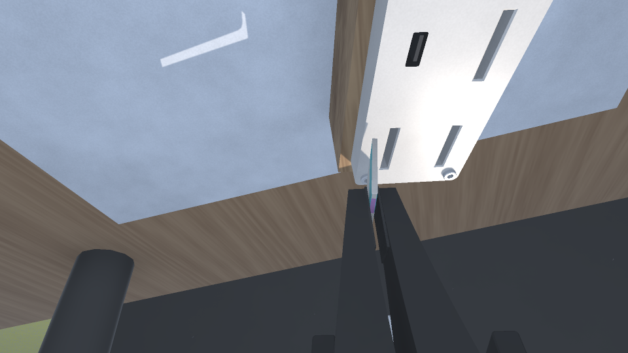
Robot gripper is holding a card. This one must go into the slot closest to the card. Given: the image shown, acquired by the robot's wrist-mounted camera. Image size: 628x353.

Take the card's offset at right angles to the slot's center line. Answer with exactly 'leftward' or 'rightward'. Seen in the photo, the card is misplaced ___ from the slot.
leftward
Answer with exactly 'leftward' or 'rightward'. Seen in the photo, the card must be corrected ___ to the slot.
rightward
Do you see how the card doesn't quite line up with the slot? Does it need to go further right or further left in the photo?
It needs to go further right.
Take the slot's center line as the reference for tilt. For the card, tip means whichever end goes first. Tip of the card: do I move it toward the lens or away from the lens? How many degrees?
Toward the lens, 11°
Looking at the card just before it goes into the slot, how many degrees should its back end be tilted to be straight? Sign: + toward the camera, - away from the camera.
-11°
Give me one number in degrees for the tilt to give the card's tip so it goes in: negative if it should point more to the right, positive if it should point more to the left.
+9°
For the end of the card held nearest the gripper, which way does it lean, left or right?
left
